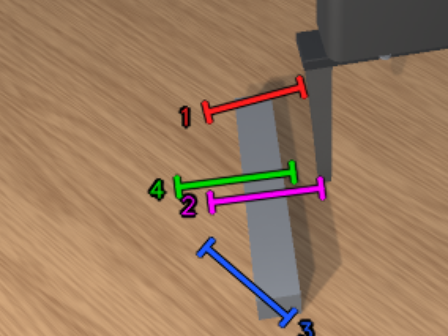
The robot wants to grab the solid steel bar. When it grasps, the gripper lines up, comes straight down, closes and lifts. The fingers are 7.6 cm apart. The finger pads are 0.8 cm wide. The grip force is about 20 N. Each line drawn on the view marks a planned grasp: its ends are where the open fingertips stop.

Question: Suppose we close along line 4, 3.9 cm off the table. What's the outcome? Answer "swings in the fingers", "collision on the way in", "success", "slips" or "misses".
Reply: misses
